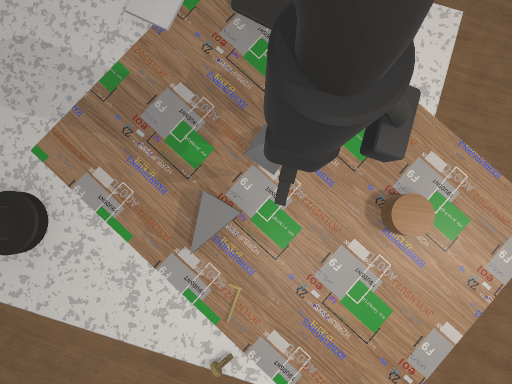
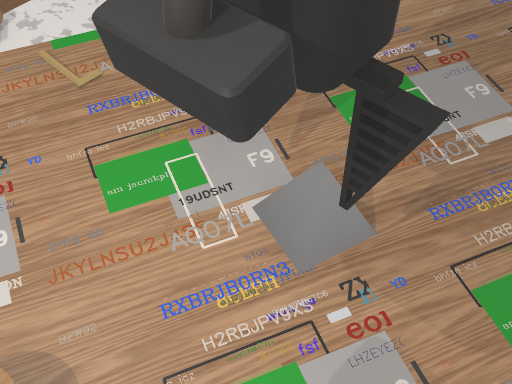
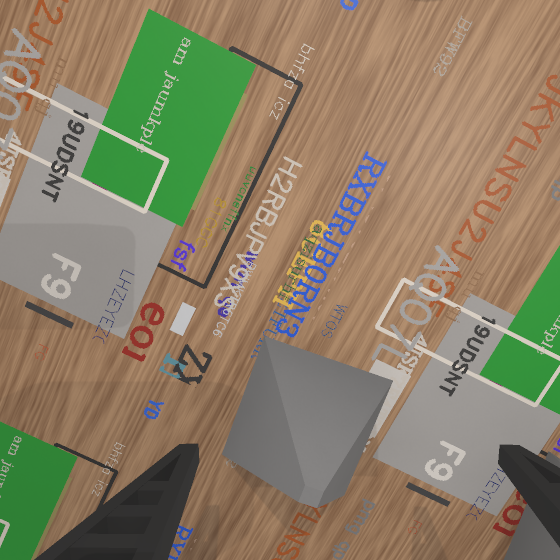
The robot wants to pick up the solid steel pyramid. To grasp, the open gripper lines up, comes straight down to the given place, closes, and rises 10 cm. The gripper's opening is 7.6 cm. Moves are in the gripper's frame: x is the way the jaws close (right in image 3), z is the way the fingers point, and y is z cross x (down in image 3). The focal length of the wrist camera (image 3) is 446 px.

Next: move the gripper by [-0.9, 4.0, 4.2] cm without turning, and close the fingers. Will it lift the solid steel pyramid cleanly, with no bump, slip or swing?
No.

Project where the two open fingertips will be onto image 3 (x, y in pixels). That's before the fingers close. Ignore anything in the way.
[203, 488] and [412, 489]

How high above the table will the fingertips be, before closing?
2.5 cm
